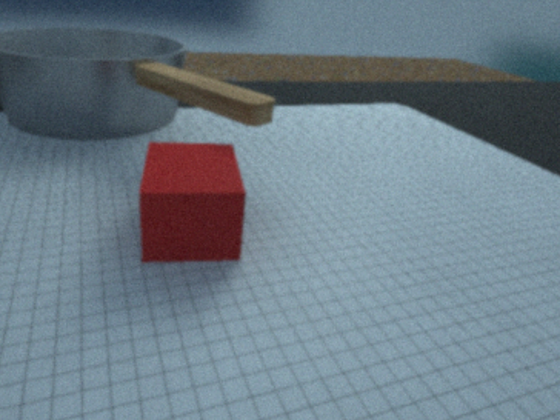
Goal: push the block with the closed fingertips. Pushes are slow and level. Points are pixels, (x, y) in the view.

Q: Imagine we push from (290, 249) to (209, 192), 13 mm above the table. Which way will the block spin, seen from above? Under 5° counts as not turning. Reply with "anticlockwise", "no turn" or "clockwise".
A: anticlockwise
